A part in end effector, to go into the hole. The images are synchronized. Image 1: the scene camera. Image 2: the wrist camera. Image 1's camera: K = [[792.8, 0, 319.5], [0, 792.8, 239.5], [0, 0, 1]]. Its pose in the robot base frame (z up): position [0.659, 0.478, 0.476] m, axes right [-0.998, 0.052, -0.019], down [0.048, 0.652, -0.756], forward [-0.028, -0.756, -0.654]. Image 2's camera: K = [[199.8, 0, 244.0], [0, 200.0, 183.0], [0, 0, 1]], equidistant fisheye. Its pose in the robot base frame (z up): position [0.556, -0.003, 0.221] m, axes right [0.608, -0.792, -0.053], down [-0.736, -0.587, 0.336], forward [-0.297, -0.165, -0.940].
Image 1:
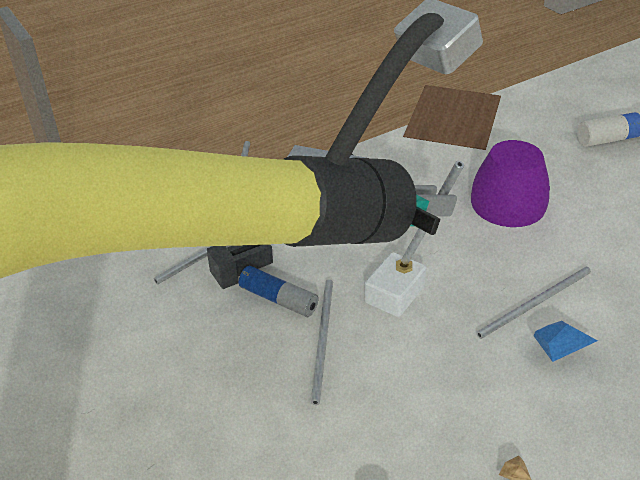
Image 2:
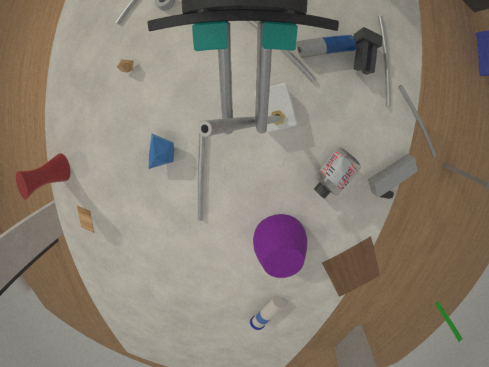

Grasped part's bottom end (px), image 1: (405, 260)
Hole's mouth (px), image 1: (404, 264)
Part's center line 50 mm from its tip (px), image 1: (423, 228)
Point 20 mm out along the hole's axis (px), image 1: (405, 246)
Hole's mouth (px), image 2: (277, 117)
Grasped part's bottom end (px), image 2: (278, 118)
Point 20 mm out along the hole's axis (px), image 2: (280, 117)
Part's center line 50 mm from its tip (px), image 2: (263, 120)
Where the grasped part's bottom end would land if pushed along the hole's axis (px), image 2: (278, 118)
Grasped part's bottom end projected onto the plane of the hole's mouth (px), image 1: (404, 263)
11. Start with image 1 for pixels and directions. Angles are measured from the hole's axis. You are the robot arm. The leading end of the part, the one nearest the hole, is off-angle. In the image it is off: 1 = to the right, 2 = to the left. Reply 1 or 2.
2
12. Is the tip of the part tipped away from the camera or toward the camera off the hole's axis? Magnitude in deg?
Away, 13°
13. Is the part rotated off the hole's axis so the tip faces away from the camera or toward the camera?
Away
